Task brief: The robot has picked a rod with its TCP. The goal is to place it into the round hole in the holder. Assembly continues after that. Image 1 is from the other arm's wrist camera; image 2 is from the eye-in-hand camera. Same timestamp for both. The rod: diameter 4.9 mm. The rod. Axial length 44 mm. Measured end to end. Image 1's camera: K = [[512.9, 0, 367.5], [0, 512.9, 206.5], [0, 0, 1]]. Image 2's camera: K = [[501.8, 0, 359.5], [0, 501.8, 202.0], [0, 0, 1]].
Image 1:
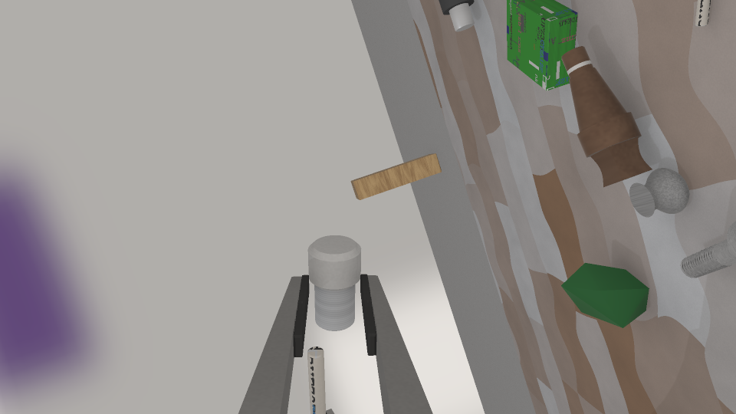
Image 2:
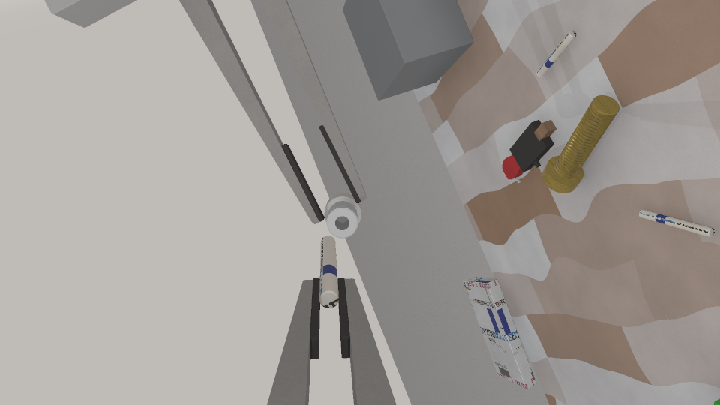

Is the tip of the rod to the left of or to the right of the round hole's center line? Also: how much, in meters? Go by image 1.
0.0058 m left
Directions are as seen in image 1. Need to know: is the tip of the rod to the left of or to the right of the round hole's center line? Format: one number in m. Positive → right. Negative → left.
-0.0058
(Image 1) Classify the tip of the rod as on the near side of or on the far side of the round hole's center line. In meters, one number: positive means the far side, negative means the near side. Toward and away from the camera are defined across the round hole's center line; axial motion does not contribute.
0.0014
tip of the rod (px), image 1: (315, 351)
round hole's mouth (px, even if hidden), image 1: (335, 320)
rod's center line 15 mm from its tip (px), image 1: (317, 388)
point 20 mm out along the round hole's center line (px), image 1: (335, 376)
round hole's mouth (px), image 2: (342, 223)
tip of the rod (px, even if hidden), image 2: (328, 242)
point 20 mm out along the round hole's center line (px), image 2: (341, 237)
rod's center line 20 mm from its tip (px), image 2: (328, 264)
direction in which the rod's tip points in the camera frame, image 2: [-0.07, -0.26, 0.96]
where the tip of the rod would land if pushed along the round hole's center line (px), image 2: (329, 233)
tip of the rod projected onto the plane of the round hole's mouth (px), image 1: (314, 317)
